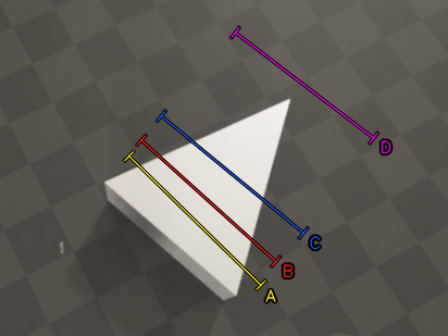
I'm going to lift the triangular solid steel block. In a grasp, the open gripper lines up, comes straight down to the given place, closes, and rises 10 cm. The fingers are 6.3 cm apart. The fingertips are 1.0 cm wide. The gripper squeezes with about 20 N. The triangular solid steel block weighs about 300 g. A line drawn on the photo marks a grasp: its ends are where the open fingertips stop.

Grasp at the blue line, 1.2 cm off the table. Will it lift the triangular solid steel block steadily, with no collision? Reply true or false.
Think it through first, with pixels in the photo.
Open fingertips: (161, 116) and (303, 233)
Way in: clear.
The fingers overlap it by 1.1 cm from their tips.
Width at the pads: 2.8 cm
Once gripped, the pads press on it about 25° from head-on.
Weight: about 300 g
Center of mass: (206, 198), 1.2 cm horizontally from the middle of where it's gripped
The pads can hold that.
Answer: true
